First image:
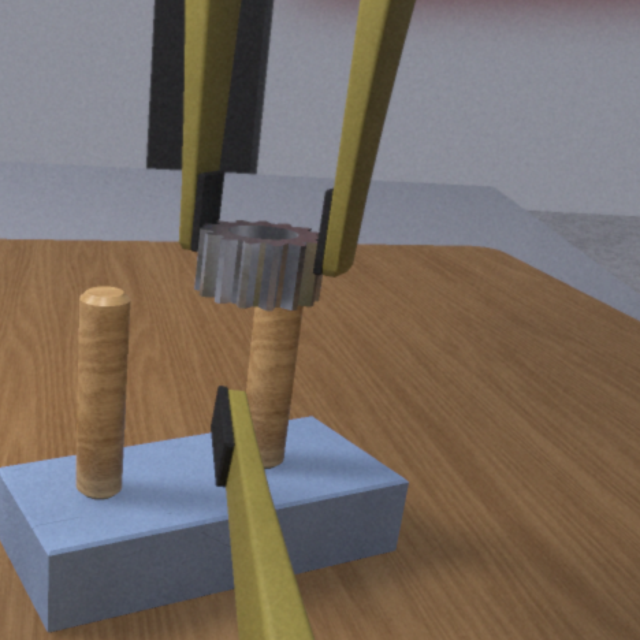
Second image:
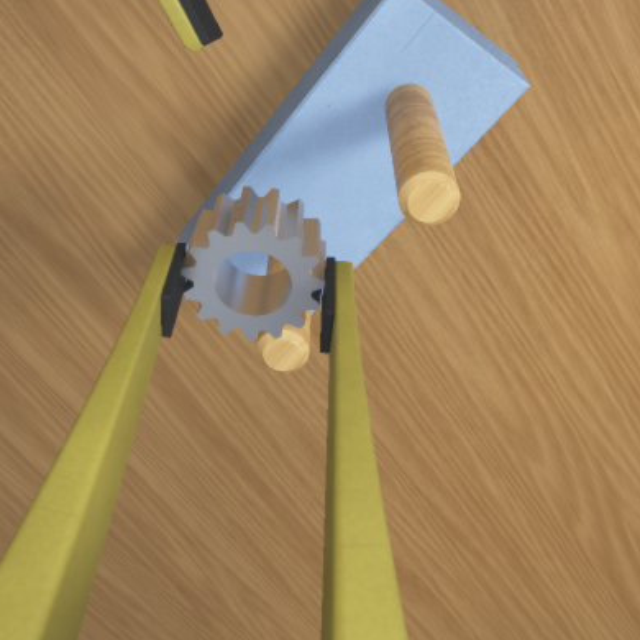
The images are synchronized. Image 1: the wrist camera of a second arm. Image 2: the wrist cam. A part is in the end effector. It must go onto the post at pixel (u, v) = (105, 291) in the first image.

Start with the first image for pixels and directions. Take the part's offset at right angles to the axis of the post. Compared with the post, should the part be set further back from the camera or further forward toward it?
Further back
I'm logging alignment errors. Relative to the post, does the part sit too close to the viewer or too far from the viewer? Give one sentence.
It sits too close to the viewer.
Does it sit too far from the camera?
No.
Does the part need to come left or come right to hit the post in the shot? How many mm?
Left, 32.9 mm
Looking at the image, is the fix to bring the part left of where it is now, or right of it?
The fix is to bring it left.
